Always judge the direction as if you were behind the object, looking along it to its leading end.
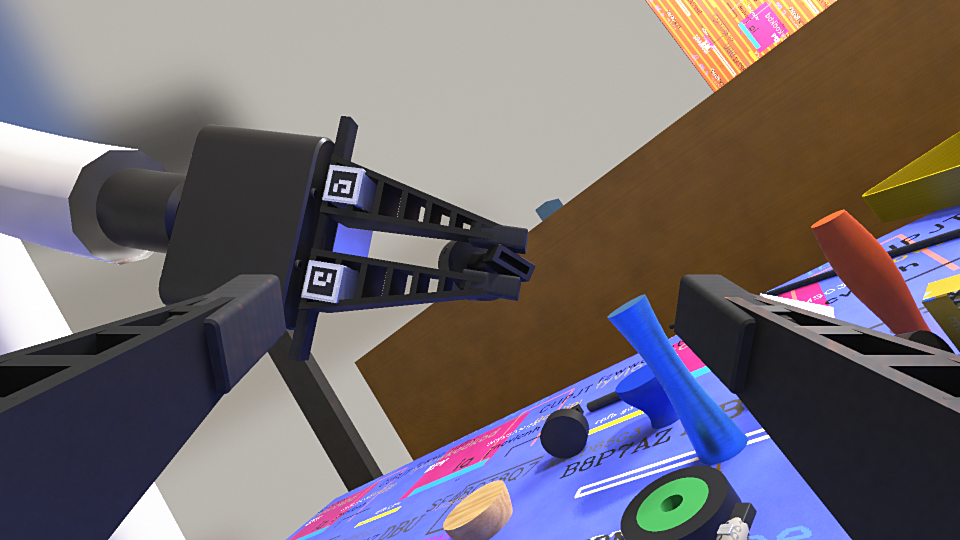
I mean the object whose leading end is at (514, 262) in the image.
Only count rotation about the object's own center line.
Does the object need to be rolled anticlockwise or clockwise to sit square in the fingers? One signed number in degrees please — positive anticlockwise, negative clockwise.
-17
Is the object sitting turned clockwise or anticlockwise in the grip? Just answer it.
Anticlockwise
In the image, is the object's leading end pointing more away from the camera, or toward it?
Toward
